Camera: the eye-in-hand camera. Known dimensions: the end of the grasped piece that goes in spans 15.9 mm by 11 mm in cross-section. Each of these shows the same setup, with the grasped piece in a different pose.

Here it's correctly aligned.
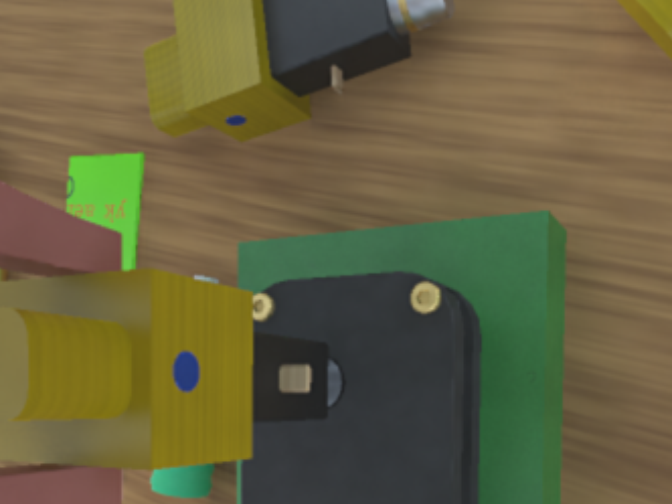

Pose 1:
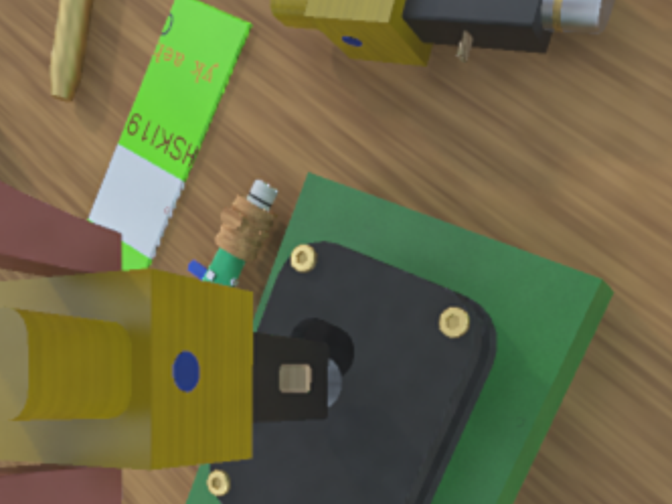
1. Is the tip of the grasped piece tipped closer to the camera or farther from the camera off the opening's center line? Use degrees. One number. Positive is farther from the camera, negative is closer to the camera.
0
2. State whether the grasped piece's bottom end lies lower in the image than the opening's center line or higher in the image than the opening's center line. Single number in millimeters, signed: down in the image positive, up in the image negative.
7
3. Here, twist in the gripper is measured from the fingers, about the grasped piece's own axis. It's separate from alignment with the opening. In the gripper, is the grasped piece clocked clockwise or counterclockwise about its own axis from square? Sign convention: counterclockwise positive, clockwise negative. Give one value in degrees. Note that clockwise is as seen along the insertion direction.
0
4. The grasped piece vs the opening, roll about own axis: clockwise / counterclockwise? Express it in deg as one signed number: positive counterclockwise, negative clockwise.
24
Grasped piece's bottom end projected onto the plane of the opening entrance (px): [323, 383]
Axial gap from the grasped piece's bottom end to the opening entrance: 6 mm

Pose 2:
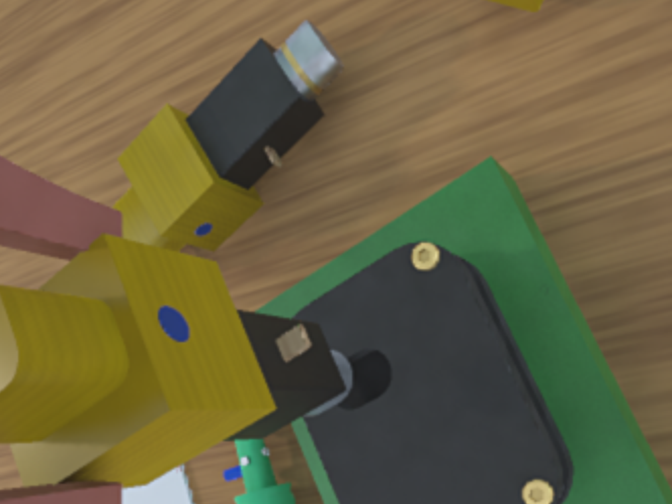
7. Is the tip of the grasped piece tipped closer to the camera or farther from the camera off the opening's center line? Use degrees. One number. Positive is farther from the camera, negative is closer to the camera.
-2
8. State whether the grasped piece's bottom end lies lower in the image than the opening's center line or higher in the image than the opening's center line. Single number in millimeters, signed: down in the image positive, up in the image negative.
1
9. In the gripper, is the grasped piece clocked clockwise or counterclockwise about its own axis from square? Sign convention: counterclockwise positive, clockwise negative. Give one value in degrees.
27
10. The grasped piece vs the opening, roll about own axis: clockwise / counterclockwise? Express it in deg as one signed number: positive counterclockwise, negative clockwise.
0
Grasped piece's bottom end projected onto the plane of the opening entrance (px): [354, 385]
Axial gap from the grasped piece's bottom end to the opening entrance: 16 mm

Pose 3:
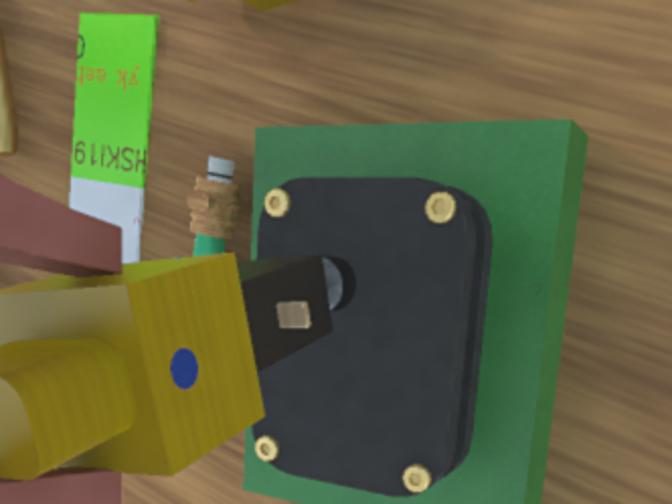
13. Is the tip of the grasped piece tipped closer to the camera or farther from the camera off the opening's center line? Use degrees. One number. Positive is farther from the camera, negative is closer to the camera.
0
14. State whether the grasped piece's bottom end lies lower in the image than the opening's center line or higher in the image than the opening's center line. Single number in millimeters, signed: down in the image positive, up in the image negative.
0
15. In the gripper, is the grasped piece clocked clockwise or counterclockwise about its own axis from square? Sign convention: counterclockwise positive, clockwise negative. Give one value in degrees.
0
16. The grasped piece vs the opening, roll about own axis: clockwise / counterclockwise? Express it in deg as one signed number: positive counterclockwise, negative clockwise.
8
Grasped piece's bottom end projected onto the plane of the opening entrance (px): [330, 283]
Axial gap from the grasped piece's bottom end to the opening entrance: 9 mm

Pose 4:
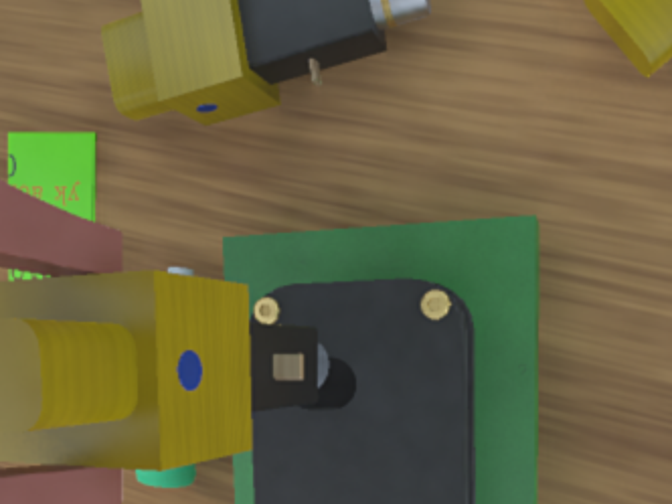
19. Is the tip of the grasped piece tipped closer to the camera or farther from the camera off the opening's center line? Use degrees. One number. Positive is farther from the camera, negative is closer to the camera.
-6
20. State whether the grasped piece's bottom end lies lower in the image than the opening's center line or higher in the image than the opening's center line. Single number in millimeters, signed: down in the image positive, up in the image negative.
-5
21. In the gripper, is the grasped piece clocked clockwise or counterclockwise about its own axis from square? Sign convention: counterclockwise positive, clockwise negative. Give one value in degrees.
0
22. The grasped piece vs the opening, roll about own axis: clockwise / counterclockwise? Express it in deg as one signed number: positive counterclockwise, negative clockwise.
0
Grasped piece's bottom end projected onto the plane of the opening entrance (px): [307, 362]
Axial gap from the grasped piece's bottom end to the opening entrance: 8 mm

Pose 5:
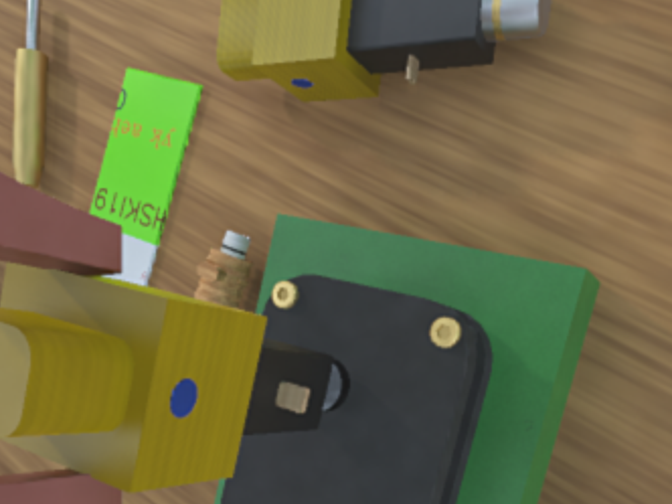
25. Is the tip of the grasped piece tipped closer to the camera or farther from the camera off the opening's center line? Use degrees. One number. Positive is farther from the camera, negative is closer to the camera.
0
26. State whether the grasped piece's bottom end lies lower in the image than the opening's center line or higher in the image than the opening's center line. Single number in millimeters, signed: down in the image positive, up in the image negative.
0
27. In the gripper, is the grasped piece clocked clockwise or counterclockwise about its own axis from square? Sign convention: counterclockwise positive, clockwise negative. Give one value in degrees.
-14
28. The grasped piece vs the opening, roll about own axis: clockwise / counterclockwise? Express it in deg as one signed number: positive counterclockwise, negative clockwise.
0
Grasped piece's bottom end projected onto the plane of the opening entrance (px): [315, 381]
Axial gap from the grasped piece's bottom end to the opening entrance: 3 mm

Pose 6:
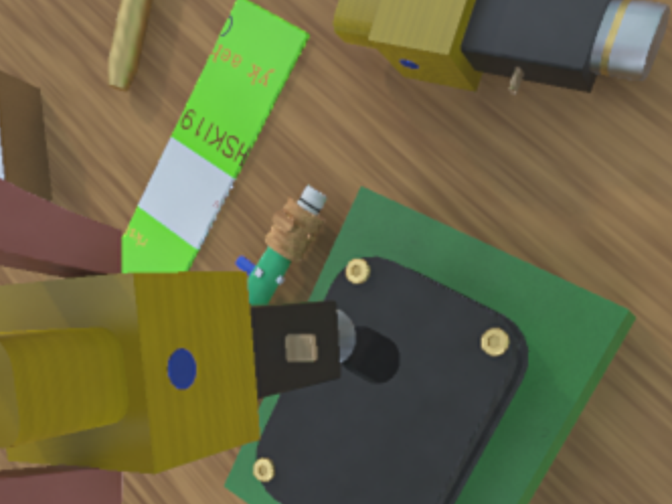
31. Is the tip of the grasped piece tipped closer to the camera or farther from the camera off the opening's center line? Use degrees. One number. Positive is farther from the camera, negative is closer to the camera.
-3
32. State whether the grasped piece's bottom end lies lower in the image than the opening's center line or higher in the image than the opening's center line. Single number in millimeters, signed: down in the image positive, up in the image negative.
-3
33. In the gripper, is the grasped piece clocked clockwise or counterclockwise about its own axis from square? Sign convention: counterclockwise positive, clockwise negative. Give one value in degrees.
0
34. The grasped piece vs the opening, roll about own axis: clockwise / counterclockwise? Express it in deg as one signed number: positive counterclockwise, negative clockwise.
28
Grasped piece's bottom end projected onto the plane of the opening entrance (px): [373, 344]
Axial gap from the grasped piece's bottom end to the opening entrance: 26 mm

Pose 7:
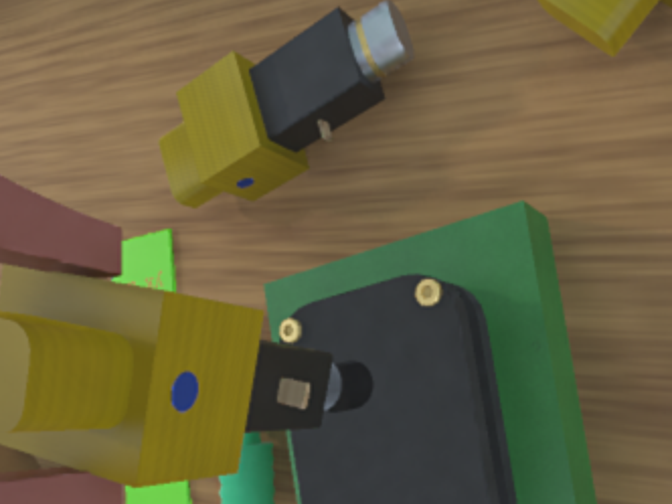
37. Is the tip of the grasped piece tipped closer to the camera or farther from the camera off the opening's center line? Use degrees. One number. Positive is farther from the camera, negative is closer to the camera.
4
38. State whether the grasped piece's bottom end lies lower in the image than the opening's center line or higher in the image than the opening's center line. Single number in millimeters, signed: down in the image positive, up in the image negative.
-1
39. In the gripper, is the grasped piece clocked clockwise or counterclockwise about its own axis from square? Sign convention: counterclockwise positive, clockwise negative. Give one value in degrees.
-11
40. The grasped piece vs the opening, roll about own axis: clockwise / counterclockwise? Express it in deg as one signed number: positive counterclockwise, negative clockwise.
-21
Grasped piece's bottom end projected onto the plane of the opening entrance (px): [360, 383]
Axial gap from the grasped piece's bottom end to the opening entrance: 22 mm
